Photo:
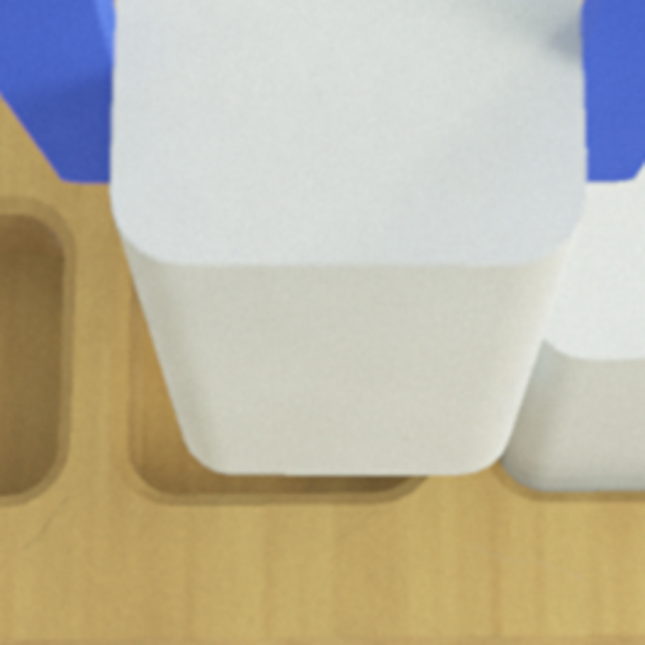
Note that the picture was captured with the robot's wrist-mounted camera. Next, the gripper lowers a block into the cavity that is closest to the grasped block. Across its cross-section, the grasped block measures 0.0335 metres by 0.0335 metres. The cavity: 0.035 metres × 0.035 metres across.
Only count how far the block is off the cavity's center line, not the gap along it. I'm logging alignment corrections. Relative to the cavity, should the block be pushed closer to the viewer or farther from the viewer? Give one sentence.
It should be pushed farther from the viewer.
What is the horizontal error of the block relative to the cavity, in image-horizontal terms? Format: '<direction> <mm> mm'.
right 8.2 mm
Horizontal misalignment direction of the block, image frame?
right
